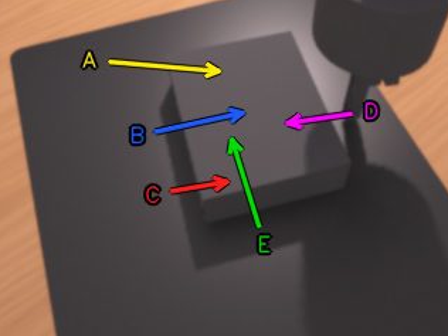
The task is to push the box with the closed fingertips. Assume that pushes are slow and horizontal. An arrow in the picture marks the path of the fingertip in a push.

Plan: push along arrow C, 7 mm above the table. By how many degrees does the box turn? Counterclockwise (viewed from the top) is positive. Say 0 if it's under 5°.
14
